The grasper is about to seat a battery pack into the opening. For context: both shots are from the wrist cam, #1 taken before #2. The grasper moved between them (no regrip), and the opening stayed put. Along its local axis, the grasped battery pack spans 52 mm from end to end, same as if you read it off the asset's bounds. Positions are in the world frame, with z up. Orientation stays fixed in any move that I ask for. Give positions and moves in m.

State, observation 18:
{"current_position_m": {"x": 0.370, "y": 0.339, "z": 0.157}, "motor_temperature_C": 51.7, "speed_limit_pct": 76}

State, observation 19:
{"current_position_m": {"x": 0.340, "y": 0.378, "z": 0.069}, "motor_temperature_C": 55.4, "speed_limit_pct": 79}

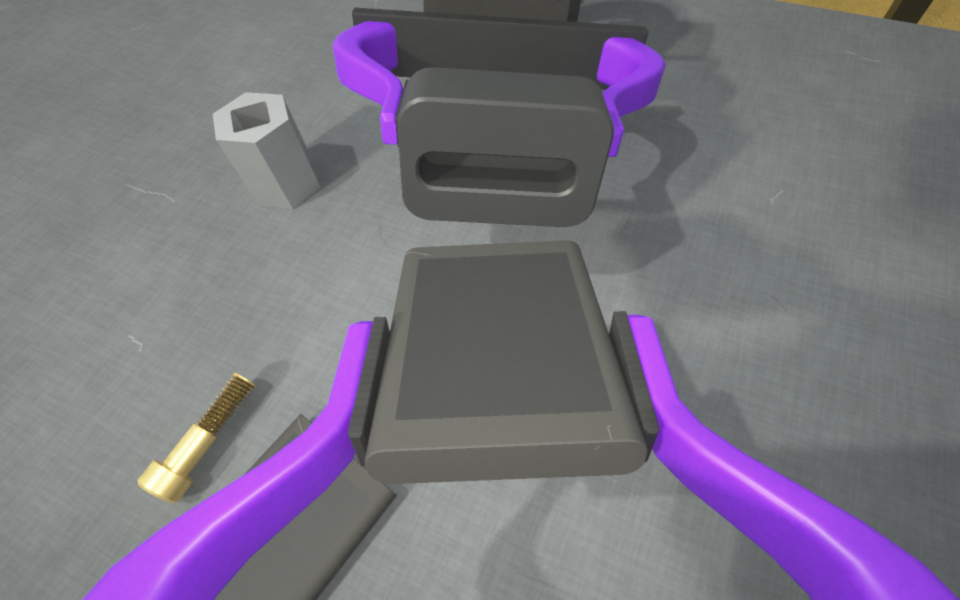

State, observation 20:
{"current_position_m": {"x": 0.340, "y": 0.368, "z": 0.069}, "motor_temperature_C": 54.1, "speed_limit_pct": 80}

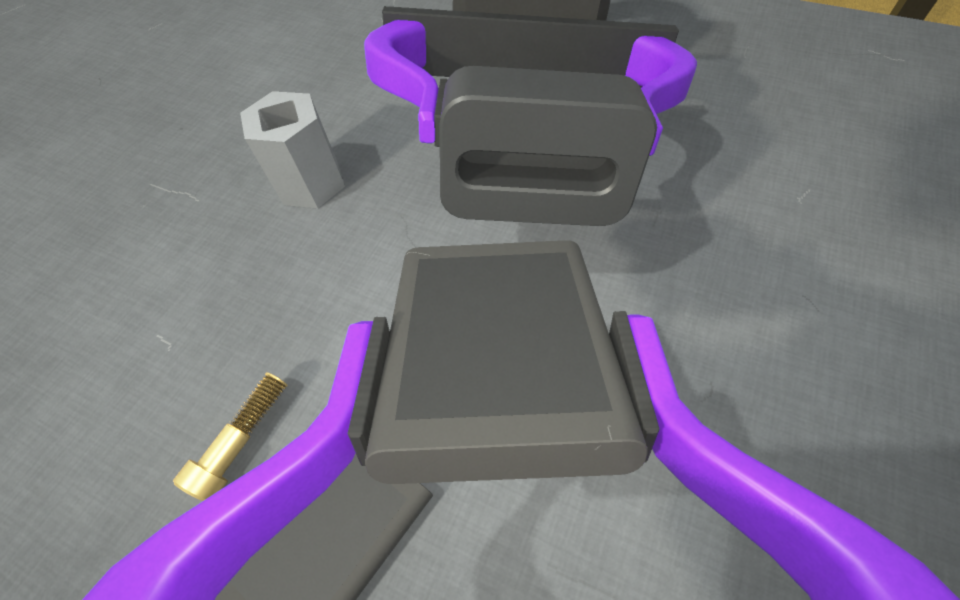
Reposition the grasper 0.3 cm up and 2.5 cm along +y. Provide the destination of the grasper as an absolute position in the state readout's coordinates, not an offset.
{"x": 0.340, "y": 0.393, "z": 0.072}
